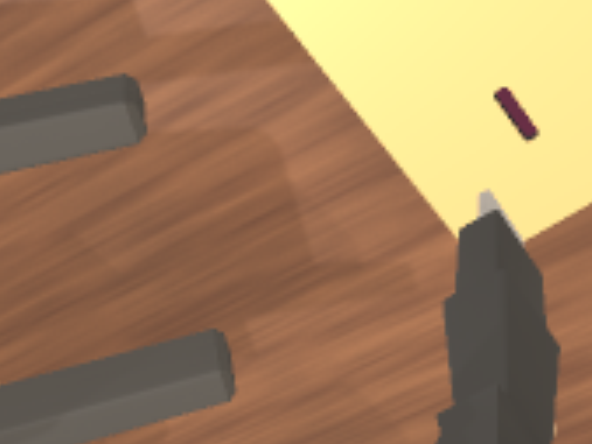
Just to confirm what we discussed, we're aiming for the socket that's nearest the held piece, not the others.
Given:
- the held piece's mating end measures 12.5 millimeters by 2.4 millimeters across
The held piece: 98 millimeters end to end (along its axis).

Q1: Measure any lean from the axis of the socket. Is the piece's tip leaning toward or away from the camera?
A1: It's leaning away from the camera.

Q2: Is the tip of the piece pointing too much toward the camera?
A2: No

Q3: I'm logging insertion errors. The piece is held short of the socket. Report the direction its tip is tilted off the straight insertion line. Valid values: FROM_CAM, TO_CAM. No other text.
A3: FROM_CAM

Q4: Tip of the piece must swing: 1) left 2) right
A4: 2

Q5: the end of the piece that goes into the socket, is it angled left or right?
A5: left

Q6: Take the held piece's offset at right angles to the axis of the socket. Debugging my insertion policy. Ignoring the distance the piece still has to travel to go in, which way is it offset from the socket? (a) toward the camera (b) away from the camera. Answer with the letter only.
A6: a

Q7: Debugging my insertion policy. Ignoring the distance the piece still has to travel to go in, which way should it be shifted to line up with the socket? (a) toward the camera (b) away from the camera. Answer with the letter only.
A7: b
